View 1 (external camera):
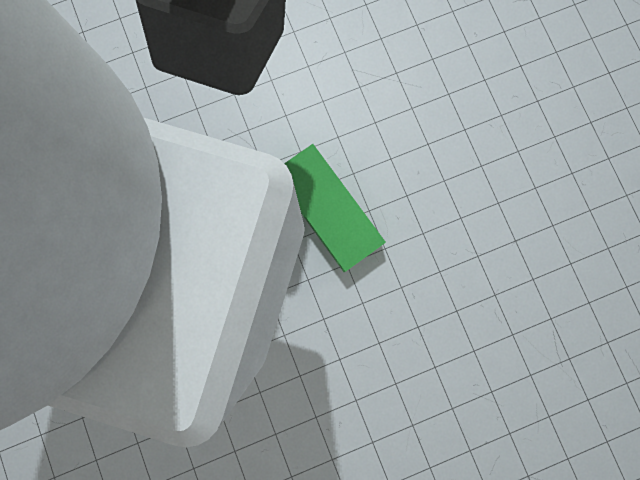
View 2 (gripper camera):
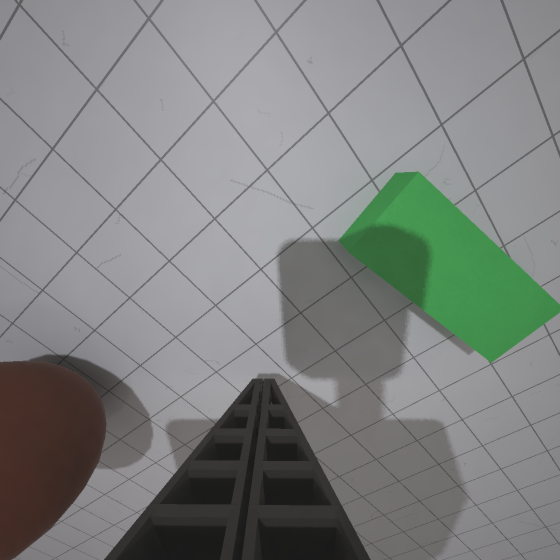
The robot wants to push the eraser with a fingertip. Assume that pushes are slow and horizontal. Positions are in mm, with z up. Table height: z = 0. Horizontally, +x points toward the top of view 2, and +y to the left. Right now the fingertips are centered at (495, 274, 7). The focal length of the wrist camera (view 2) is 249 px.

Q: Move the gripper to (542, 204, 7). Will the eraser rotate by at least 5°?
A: Yes

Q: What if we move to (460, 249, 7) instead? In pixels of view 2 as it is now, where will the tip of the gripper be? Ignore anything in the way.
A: (328, 454)
